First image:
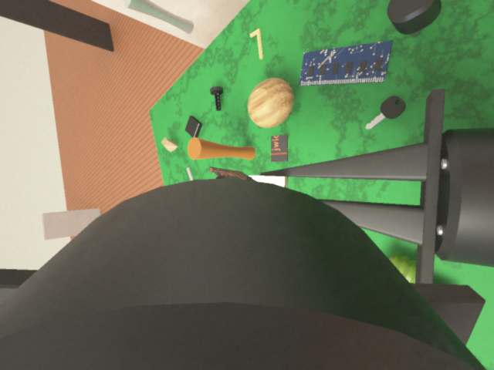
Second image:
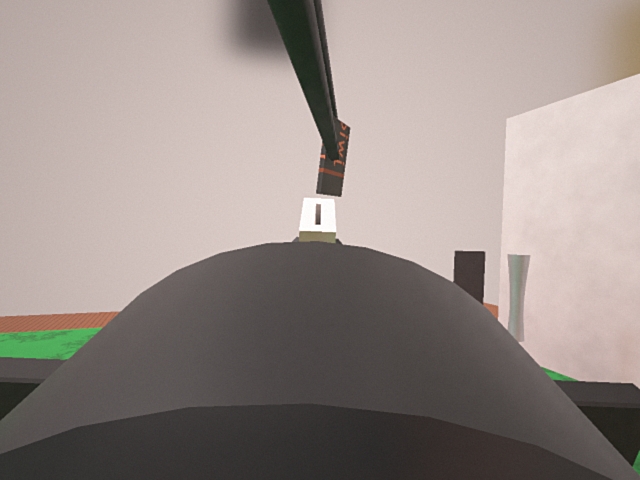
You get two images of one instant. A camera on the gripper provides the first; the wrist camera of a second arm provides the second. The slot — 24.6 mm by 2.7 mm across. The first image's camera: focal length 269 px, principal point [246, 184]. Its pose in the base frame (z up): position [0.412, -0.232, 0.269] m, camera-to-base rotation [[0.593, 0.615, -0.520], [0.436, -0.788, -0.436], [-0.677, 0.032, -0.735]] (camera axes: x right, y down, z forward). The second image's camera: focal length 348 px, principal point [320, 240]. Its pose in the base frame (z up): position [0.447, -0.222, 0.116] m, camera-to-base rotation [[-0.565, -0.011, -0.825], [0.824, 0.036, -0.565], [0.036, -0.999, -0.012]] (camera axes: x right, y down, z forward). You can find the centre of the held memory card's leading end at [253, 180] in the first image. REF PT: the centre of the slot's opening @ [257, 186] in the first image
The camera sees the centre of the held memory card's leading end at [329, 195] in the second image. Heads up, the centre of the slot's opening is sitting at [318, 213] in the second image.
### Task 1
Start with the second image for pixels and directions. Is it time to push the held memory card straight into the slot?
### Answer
Not yet. Swing the held memory card's back end 4 degrees left and 20 degrees towards the camera, pivoting on its leading end. Roll it 26 degrees counterclockwise, as seen from its back end. Shift the held memory card 4.5 mm left and 1.4 mm towards the camera. Then guide it straight in.

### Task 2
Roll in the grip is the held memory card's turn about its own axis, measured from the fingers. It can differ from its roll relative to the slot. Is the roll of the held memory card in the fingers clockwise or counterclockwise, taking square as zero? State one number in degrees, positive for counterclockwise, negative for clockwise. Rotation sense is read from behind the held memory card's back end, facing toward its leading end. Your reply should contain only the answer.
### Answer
-26
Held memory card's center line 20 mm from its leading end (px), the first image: [234, 178]
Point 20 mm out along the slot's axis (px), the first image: [250, 188]
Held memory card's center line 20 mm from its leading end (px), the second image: [335, 149]
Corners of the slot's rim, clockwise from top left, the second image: [316, 203], [321, 203], [321, 224], [314, 224]
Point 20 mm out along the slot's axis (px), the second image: [320, 169]
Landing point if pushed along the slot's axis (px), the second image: [328, 212]
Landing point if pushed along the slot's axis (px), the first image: [256, 180]

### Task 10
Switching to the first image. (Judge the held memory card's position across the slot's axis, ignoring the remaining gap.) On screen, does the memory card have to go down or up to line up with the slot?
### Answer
Down
